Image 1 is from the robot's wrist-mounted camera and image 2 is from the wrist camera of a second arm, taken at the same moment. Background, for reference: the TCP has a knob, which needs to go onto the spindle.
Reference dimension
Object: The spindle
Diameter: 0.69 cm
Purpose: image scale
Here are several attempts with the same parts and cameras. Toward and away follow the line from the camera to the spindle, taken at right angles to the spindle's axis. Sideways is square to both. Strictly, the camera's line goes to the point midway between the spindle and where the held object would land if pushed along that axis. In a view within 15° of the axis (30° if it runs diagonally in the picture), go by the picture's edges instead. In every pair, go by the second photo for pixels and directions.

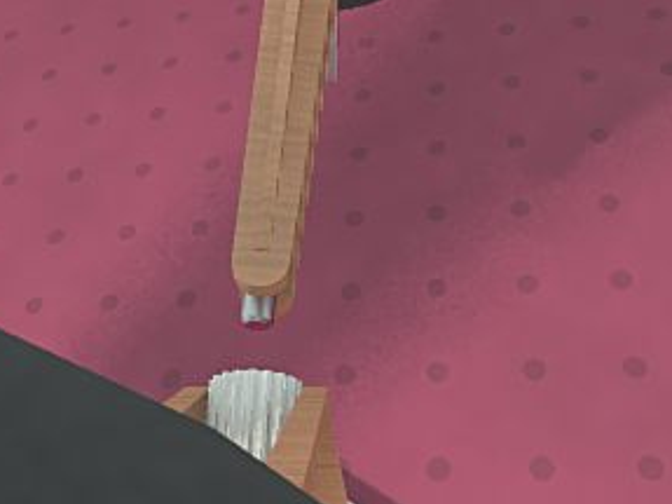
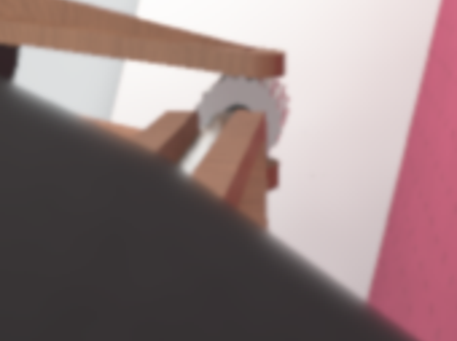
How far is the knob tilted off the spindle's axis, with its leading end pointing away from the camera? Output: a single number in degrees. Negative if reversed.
-1.9
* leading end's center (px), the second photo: x=237, y=121

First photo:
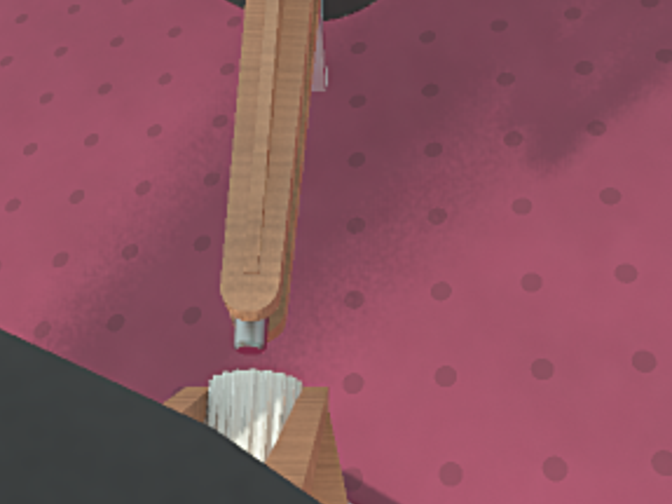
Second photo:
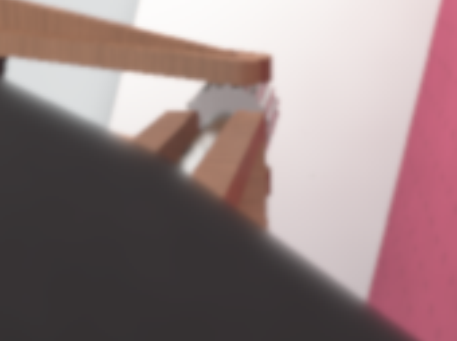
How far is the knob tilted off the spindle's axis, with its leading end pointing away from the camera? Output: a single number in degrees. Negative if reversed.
0.0
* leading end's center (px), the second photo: x=224, y=131
